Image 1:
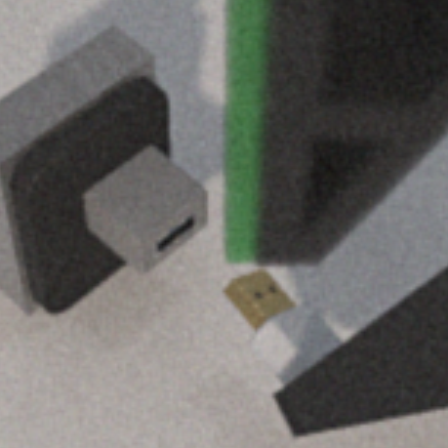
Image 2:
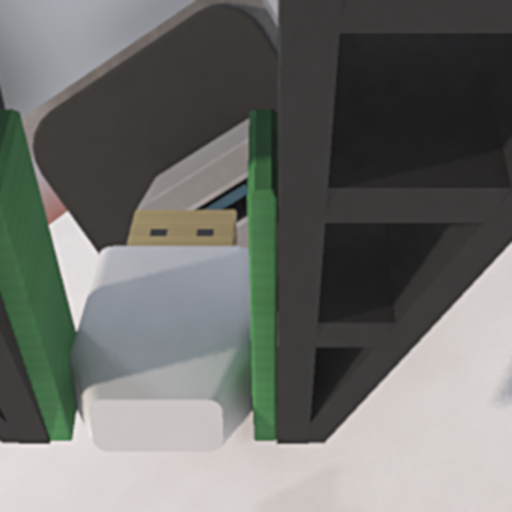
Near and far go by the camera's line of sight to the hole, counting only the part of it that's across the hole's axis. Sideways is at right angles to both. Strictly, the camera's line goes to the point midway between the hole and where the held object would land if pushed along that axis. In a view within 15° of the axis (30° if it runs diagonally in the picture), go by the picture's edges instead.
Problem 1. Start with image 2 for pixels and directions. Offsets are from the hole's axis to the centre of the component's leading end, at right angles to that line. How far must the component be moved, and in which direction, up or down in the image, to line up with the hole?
4.0 mm down
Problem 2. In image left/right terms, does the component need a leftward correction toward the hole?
No
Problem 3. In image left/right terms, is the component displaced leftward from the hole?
Yes
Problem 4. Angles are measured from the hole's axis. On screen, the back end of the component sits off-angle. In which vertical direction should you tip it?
Up
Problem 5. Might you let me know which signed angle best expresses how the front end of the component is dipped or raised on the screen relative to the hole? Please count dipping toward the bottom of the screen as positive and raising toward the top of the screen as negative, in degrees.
-12.6°
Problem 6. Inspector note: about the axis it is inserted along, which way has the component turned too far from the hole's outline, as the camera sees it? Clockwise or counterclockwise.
clockwise
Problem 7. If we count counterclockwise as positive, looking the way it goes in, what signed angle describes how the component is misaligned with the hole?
-32.0°
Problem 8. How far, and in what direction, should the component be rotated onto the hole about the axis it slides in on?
32.0 degrees counterclockwise
